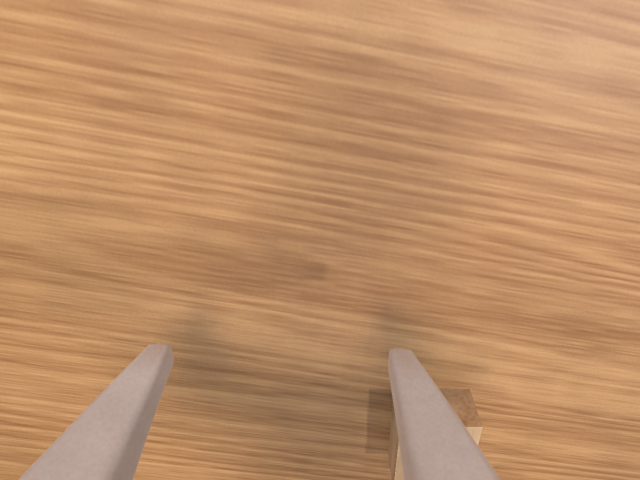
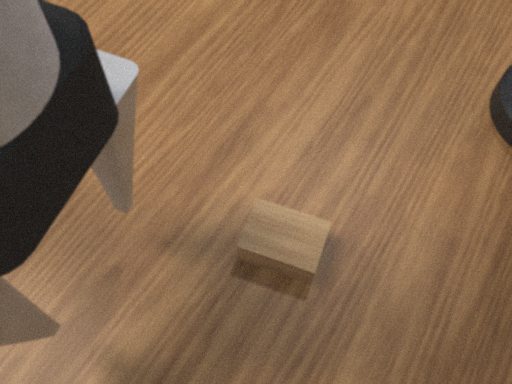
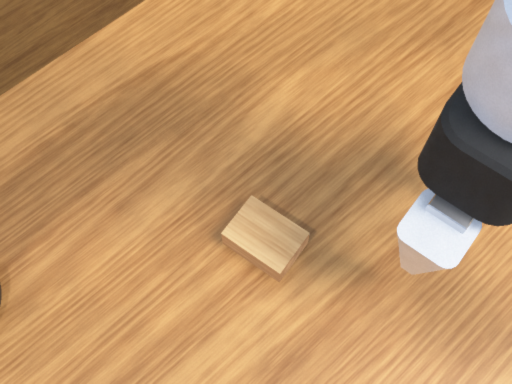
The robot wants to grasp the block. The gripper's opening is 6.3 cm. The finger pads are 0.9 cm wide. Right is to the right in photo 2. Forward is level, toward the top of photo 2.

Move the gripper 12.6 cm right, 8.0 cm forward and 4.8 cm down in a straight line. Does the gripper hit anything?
Yes
